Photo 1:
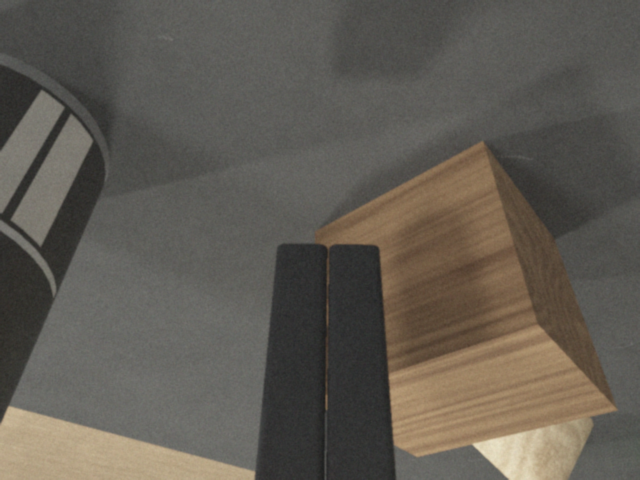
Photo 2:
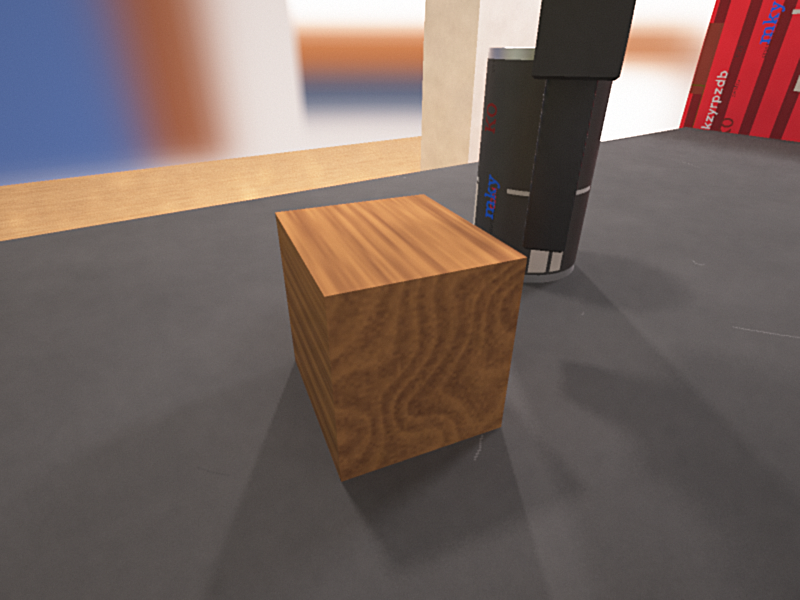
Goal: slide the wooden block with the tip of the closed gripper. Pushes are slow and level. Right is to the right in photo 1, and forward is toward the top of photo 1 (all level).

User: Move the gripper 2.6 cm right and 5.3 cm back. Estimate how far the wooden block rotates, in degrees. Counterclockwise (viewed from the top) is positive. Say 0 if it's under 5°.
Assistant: 17
